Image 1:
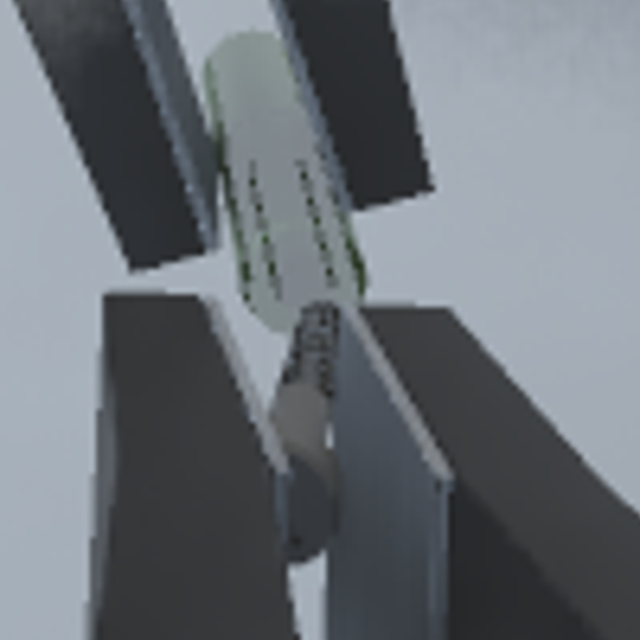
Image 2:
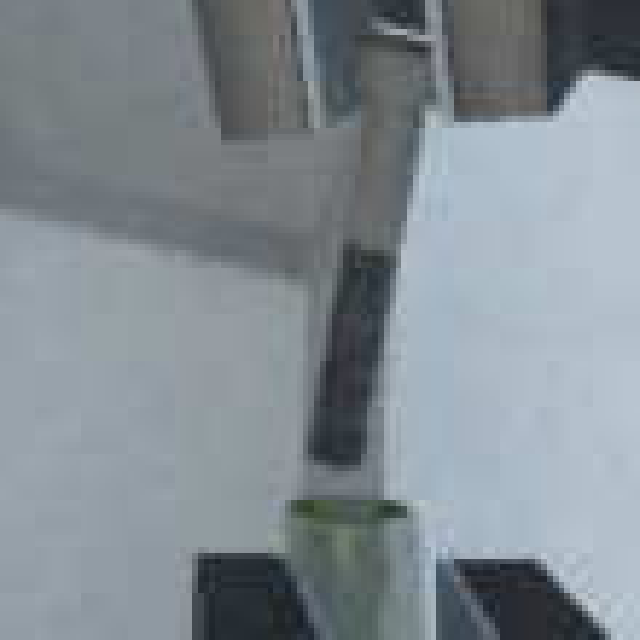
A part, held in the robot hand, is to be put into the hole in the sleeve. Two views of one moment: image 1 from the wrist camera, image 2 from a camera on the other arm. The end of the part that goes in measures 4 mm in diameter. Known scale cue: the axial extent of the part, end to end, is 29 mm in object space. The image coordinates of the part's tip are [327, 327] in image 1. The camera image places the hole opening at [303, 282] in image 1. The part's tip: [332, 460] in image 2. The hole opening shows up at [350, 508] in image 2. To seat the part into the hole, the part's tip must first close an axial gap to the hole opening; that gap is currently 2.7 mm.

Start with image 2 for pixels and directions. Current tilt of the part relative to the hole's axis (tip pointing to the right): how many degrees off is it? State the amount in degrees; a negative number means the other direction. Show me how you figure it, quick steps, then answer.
Tip at [332, 460]
20 mm back along its center line: [385, 174]
If it were straight, that would be at [322, 161]
The difference has a component of 61.6 px to the right
At about 14.82 px/mm, that's 61.6 / 14.82 = 4.2 mm
Its tail end leans asin(4.2 / 20) = 12° that way, so its tip points to the left
Answer: -12
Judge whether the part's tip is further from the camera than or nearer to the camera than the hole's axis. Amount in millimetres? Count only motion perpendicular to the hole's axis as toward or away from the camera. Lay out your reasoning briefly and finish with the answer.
Image 2: tip at [332, 460], hole at [350, 508]
Image 1: tip at [327, 327], hole at [303, 282]
Let g be the gap along the axis, d the offset away from image 2's camera, and s the offset to the right in image 2
s ≈ -1.1 mm
In image 2 it looks 3.0 mm out along the axis: 0.98 g + 0.19 d = 3.0
In image 1 it looks 3.2 mm out along the axis: 0.46 g + 0.88 d - 0.08 s = 3.2
Solving: g = 2.6 mm, d = 2.2 mm
Answer: further, 2.2 mm
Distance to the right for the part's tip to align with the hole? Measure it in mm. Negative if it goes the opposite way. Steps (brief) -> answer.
Tip at [332, 460], hole at [350, 508]
Gap along the axis ≈ 2.7 mm
Pushed straight in, it lands at [334, 501]
Its miss has a component of 15.9 px to the left
Scale that way ≈ 15.09 px/mm
Offset = 15.9 / 15.09 = 1.1 mm
Answer: 1.1
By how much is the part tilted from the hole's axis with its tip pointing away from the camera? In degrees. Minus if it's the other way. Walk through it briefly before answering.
If it were straight, the part would be seen about 80° from end-on
It's seen about 71° from end-on
Its tail end leans 80 - 71 = 9° nearer to the camera, so its tip points further from the camera
Answer: 9
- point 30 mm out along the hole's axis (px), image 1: [363, 529]
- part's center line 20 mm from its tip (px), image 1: [292, 442]
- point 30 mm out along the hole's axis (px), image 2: [334, 54]
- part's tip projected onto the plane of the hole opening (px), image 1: [322, 308]
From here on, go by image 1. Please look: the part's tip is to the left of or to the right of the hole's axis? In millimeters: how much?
right, 0.8 mm
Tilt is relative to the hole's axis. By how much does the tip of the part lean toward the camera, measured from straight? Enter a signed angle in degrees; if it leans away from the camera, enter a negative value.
-10°
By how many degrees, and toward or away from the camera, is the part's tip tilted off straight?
10 degrees, away from the camera.
